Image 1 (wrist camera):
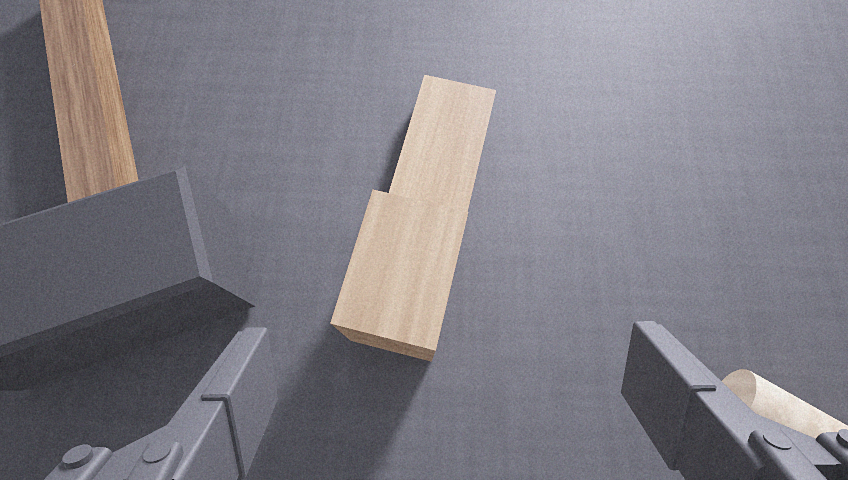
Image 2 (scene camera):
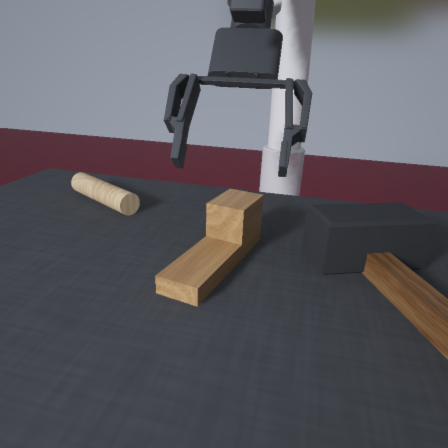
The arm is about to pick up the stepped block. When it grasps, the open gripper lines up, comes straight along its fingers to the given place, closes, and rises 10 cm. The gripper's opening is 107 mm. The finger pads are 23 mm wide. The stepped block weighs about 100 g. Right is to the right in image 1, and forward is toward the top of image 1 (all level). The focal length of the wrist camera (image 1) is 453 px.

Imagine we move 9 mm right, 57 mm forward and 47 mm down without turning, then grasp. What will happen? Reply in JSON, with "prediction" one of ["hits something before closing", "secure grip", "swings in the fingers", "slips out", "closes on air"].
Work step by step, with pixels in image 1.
Open fingertips: [341, 237] and [582, 234]
Their height above the table: 27 mm
Way in: clear.
The fingers overlap it by 43 mm from their tips.
Width at the pads: 40 mm
Once gripped, the pads press on it head-on.
Weight: about 100 g
Center of mass: [418, 235]
The pads can hold that.
Answer: {"prediction": "secure grip"}
